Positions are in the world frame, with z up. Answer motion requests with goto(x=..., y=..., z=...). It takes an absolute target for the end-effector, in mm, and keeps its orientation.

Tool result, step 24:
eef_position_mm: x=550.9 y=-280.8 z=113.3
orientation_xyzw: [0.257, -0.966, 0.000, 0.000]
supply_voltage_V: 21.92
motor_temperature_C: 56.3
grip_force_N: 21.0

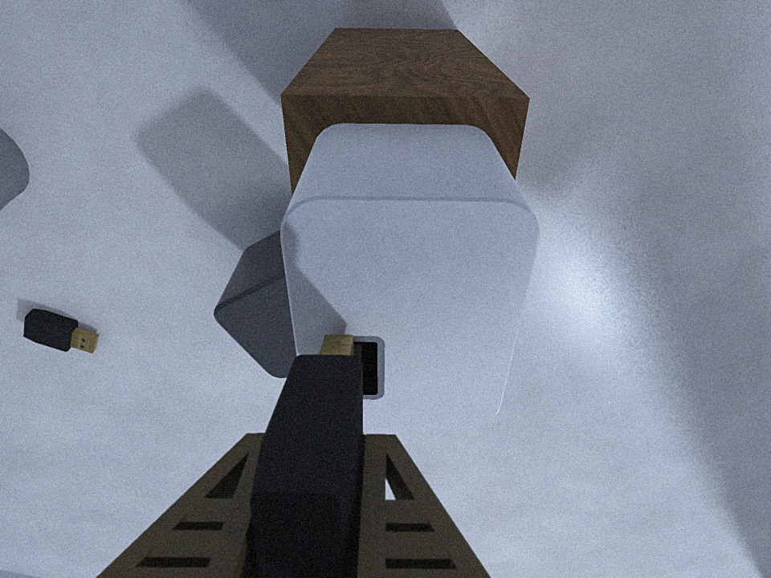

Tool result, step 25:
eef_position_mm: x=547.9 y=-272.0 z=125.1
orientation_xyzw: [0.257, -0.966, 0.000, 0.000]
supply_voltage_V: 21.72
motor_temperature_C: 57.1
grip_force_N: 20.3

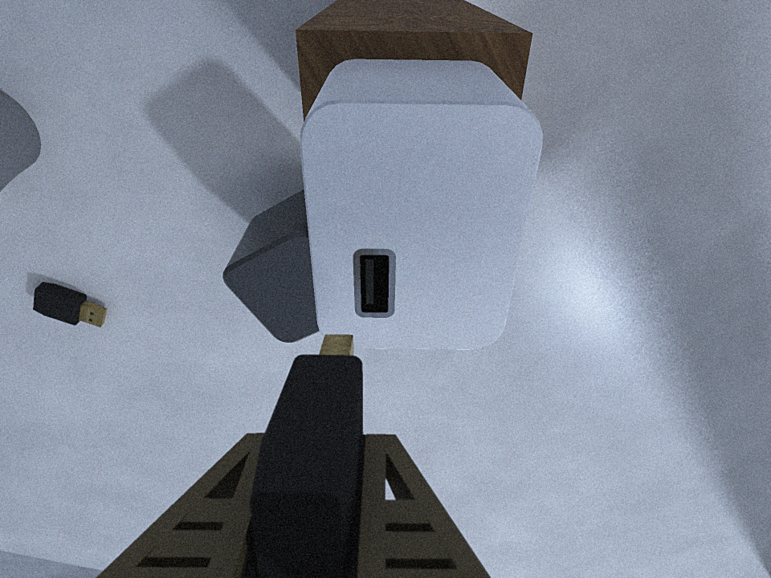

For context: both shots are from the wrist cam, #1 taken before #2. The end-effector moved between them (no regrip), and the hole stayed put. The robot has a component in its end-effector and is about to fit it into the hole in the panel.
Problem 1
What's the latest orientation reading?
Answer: [0.257, -0.966, 0.000, 0.000]
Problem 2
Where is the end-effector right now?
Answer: x=547.9 y=-272.0 z=125.1
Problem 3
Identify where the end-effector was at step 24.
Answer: x=550.9 y=-280.8 z=113.3
